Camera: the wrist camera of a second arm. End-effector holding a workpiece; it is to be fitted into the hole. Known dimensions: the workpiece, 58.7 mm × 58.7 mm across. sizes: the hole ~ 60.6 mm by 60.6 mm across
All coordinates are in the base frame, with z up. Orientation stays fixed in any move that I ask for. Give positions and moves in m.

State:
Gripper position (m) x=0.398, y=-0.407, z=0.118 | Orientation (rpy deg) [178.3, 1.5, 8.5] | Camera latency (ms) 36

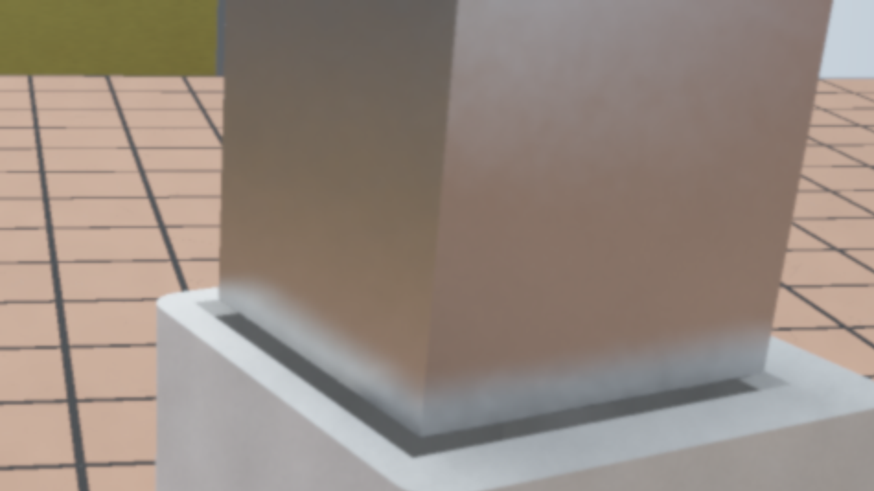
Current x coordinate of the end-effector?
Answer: 0.398

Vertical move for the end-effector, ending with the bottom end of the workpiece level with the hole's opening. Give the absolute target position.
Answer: x=0.398, y=-0.407, z=0.117

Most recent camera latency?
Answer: 36 ms

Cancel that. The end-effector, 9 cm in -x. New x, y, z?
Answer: x=0.308, y=-0.407, z=0.118
